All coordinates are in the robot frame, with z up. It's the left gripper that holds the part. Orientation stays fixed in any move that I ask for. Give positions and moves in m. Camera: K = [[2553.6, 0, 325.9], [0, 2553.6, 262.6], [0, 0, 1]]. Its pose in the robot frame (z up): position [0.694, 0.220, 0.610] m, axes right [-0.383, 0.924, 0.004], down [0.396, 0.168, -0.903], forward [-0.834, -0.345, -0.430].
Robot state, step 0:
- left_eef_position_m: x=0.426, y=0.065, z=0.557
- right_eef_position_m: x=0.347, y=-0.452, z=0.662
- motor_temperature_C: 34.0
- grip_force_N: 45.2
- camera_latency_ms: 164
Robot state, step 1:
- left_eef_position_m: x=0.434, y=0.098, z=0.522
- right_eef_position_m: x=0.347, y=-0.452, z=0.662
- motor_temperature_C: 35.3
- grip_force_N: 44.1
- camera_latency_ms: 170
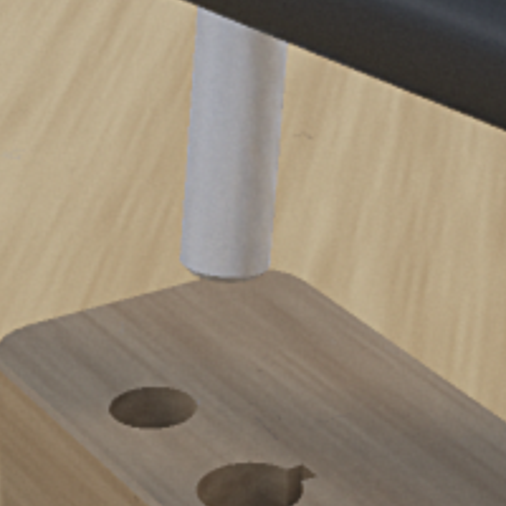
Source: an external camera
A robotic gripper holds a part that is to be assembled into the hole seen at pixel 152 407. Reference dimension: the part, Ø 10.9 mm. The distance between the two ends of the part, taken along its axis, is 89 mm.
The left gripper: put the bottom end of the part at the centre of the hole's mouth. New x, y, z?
x=0.433, y=0.087, z=0.500
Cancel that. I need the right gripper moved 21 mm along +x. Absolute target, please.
x=0.368, y=-0.452, z=0.662
